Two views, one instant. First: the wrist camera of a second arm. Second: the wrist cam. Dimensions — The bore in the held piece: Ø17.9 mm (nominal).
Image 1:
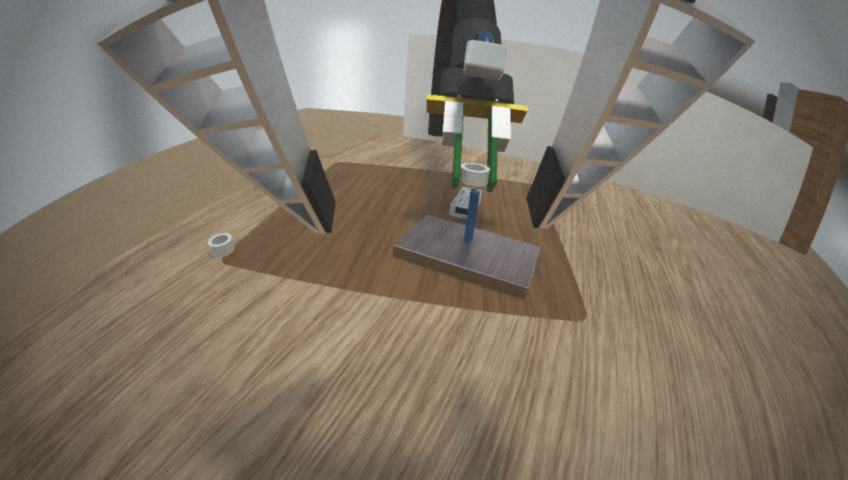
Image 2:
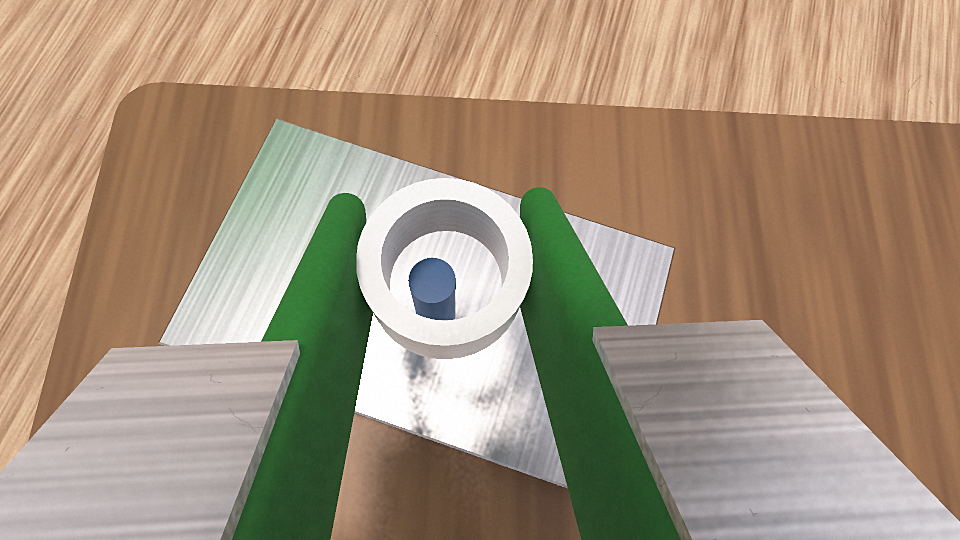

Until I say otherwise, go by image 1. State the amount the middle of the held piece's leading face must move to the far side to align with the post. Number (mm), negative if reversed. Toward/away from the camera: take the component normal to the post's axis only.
-2.8

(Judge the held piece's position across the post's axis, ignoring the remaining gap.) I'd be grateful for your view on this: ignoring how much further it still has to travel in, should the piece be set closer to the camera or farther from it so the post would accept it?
closer

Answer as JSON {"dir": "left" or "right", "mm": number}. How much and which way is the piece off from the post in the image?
{"dir": "left", "mm": 2.8}

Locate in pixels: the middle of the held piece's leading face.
(473, 181)

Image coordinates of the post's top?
(475, 192)

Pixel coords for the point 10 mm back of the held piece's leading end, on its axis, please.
(474, 170)

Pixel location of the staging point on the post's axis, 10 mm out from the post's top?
(476, 181)

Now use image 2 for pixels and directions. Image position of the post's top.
(432, 280)

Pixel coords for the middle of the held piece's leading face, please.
(446, 282)

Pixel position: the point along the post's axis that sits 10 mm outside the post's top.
(429, 261)

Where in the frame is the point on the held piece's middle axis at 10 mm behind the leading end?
(445, 263)

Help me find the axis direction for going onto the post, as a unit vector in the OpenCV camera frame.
[-0.05, 0.31, 0.95]

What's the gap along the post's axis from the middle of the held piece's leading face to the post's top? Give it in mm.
8.5 mm

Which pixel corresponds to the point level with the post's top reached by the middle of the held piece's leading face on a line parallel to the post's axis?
(446, 296)

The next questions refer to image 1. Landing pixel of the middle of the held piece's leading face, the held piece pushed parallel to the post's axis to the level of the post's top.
(472, 190)
